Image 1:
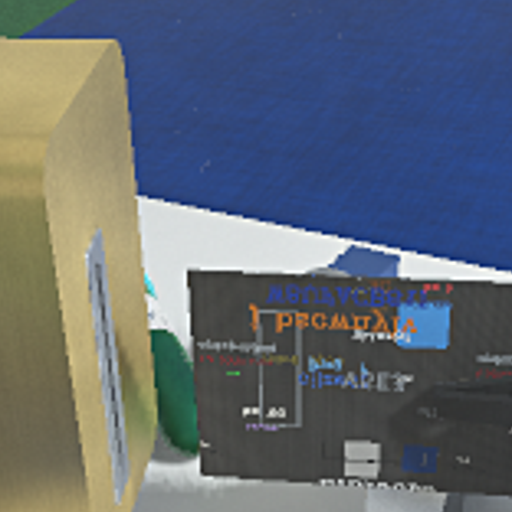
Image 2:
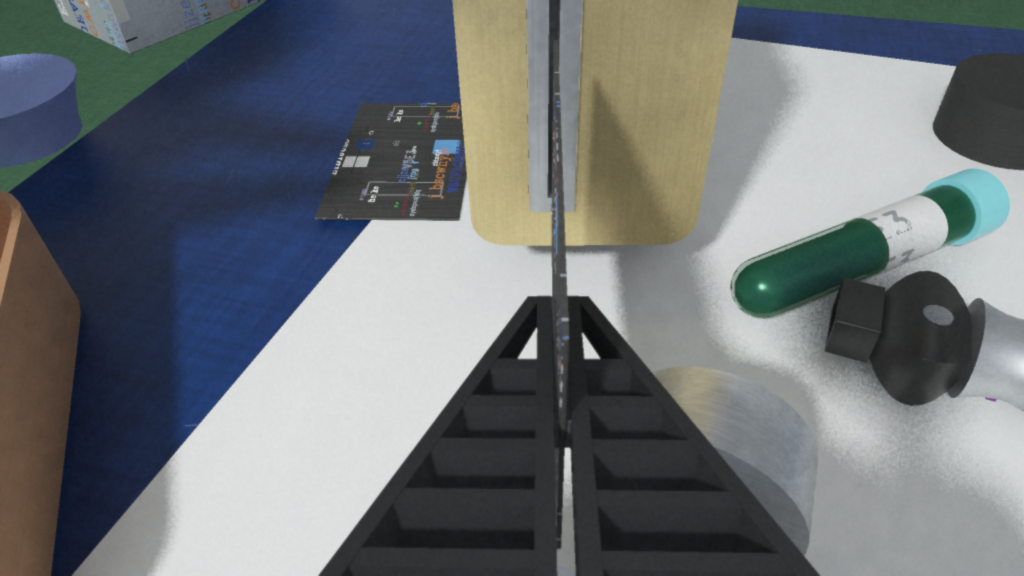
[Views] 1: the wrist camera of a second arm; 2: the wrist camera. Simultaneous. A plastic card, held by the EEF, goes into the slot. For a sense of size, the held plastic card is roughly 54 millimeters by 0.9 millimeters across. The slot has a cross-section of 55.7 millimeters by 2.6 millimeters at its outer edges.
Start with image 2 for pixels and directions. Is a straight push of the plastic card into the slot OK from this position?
Yes. It's lined up and straight, so guide it straight in.
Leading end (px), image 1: (194, 379)
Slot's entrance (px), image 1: (110, 374)
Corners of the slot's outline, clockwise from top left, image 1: (98, 260), (124, 469), (121, 475), (95, 266)
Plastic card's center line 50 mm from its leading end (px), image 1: (421, 391)
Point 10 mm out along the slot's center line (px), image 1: (154, 377)
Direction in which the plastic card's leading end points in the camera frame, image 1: [-0.98, -0.08, 0.16]
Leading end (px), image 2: (554, 149)
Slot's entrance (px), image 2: (553, 108)
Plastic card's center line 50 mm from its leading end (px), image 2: (557, 296)
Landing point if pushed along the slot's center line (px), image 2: (553, 108)
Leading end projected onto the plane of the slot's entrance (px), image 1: (110, 374)
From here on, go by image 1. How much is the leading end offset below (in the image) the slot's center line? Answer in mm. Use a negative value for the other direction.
0.0
